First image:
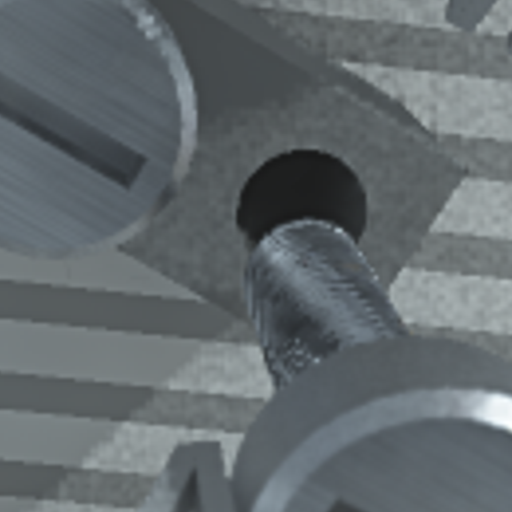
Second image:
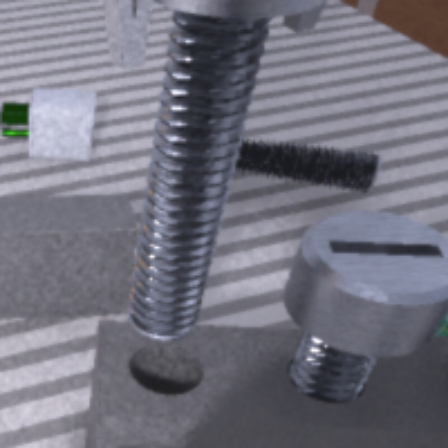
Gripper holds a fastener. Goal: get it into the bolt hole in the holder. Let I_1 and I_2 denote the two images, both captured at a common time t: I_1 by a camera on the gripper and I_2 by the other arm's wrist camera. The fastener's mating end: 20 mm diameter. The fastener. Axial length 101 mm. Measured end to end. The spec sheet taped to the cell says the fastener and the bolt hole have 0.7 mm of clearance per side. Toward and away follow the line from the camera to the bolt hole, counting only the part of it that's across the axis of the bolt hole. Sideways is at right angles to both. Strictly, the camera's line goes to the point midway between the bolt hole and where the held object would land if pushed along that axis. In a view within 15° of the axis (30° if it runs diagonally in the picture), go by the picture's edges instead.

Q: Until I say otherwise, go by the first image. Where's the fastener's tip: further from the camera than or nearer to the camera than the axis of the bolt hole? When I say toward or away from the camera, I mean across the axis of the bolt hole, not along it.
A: Further
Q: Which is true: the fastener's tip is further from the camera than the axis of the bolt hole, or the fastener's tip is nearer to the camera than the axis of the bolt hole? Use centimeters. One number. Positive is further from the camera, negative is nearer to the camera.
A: 0.61
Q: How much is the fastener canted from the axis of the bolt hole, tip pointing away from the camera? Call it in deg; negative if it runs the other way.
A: 0
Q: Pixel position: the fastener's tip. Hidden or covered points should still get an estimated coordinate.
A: [304, 278]
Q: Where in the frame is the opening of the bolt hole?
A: [301, 213]
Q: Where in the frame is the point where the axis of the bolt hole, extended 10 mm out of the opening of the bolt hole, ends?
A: [309, 229]
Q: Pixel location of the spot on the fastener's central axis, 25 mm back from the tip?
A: [326, 329]
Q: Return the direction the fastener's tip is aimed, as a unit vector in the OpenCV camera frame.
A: [-0.02, -0.36, 0.93]
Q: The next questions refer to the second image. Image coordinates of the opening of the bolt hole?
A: [166, 368]
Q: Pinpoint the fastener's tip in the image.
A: [161, 319]
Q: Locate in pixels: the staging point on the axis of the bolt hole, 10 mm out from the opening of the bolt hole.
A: [172, 342]
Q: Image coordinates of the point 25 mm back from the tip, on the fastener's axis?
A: [176, 242]
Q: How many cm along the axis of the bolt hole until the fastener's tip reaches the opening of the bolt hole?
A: 1.25 cm
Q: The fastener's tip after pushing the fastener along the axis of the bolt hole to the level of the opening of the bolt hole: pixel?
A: [154, 352]
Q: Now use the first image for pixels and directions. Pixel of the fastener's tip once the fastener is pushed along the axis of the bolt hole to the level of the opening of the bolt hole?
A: [295, 256]
